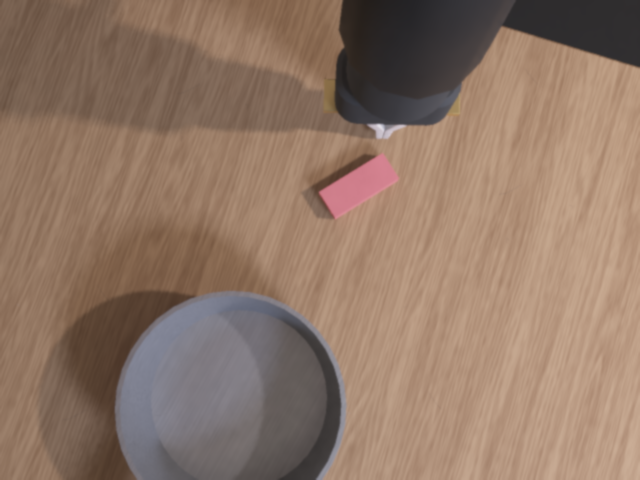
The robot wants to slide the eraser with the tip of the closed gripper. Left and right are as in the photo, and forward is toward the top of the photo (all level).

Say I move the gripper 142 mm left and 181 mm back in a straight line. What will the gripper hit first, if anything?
The eraser
